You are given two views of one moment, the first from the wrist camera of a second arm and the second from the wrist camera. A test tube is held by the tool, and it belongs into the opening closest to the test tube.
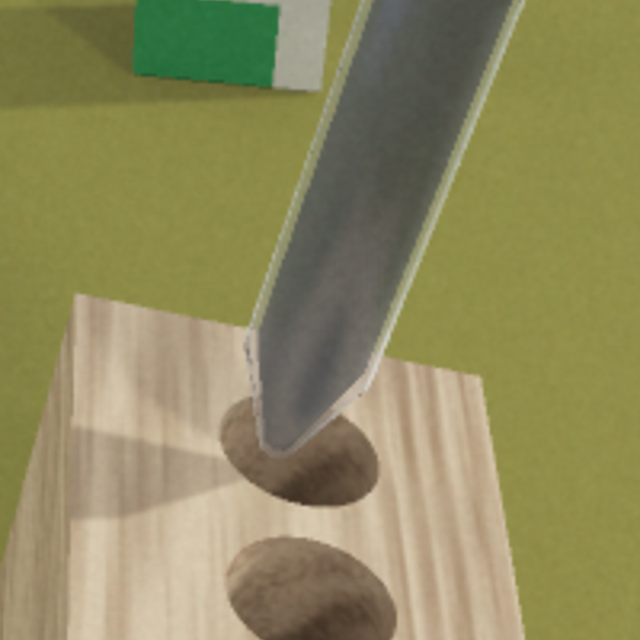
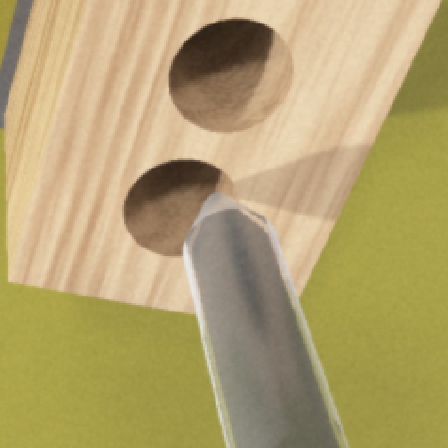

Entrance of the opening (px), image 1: (299, 449)
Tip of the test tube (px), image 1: (275, 448)
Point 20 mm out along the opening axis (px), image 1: (368, 269)
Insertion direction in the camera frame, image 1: [-0.28, 0.66, 0.70]
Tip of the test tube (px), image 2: (217, 201)
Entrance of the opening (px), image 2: (181, 209)
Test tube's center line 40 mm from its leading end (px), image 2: (280, 425)
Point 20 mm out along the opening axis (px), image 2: (203, 306)
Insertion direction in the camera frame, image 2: [-0.09, -0.62, 0.78]
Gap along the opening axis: 0.26 cm
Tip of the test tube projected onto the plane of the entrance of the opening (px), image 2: (213, 190)
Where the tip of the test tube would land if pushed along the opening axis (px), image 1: (267, 470)

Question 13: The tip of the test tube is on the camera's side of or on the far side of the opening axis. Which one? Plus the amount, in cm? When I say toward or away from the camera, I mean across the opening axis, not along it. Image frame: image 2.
Camera's side, 0.15 cm

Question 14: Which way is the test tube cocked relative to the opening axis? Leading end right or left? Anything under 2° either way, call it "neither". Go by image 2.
neither

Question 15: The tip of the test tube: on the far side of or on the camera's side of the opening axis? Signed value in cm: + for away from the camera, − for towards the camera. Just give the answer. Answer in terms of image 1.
-0.44
